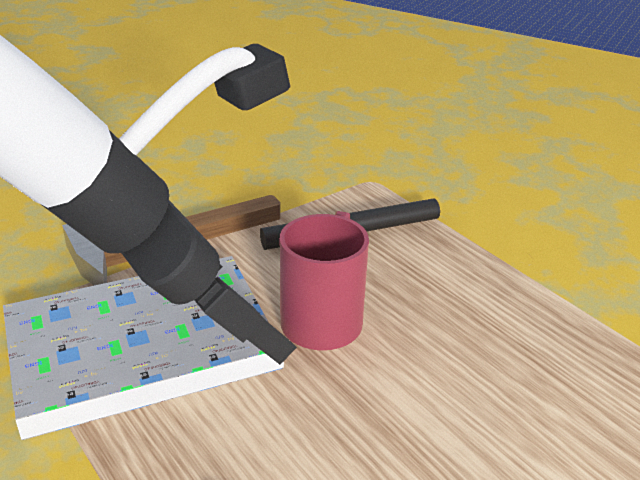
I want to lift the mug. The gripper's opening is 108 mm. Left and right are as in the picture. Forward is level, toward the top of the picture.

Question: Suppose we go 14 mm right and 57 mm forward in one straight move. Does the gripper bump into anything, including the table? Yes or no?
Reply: Yes
